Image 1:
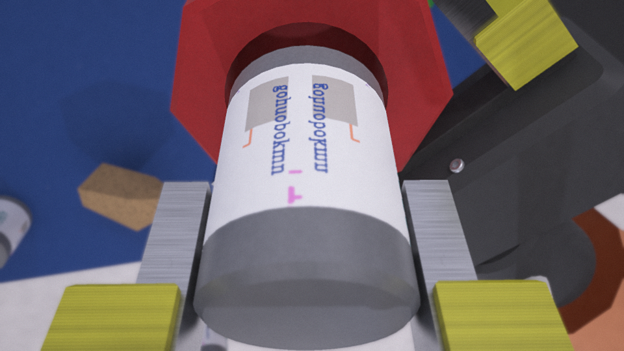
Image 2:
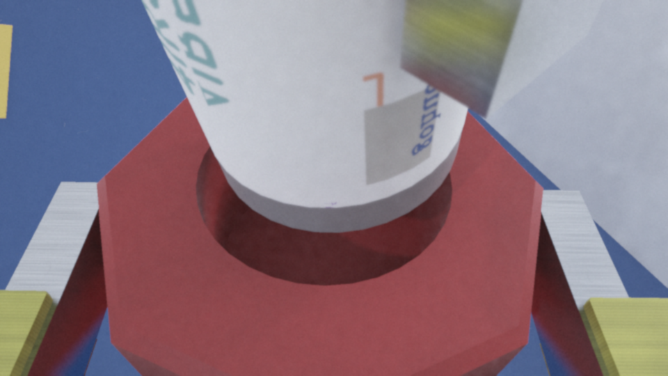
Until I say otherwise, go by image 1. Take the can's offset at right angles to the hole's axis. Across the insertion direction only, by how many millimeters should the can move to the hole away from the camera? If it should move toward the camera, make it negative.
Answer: +3.1 mm
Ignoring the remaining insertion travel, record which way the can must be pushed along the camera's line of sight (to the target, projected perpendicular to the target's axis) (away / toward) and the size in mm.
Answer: Away, 3.1 mm
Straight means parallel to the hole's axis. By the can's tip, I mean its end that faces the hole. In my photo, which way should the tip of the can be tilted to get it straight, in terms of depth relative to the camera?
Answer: Away from the camera
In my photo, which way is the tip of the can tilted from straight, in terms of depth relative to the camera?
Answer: Toward the camera
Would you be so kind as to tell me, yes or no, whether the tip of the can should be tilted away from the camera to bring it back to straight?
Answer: Yes
